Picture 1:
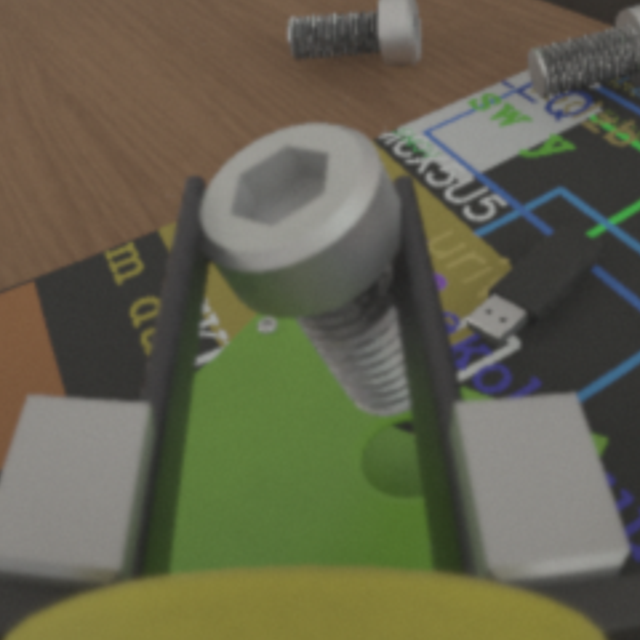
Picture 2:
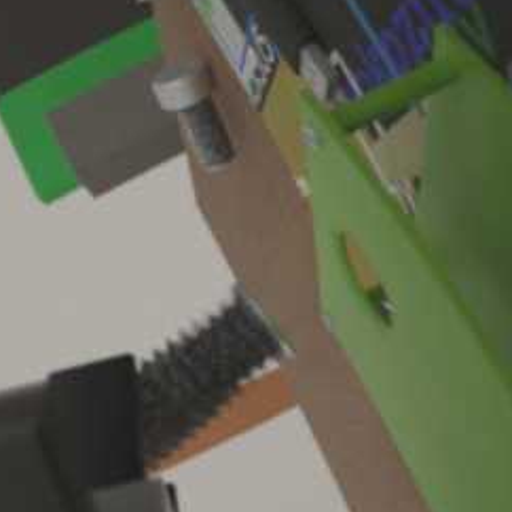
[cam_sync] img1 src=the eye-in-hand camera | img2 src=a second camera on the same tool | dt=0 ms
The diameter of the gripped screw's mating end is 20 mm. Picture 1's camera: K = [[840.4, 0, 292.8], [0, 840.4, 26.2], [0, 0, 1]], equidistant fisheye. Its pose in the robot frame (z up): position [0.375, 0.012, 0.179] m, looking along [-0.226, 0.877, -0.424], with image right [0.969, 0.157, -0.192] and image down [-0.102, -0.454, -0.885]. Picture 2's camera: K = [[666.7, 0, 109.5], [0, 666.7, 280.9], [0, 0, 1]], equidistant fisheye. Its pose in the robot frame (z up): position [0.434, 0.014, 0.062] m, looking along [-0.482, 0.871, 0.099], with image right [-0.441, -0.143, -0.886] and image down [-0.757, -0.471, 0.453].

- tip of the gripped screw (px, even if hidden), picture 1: x=394, y=375
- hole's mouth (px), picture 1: x=410, y=454
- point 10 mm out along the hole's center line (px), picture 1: x=405, y=426
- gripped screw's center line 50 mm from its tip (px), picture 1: x=293, y=206
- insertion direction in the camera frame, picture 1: [0.19, 0.89, 0.42]
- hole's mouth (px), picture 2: x=362, y=282
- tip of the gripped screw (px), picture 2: x=266, y=317
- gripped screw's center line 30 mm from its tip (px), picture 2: x=150, y=413
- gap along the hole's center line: 19.3 mm
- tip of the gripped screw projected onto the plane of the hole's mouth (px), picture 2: x=350, y=273
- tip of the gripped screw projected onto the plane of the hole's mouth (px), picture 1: x=405, y=431
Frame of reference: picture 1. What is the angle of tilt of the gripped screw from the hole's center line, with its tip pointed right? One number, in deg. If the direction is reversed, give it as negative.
12
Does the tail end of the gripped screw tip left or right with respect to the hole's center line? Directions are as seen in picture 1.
left
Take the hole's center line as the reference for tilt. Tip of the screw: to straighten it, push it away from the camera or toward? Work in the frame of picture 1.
Toward
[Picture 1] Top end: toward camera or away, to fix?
away
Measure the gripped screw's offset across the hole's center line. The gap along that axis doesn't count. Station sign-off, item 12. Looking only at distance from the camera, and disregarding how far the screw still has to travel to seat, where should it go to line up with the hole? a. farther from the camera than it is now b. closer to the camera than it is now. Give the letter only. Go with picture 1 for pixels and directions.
b
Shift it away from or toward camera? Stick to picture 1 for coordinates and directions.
Toward
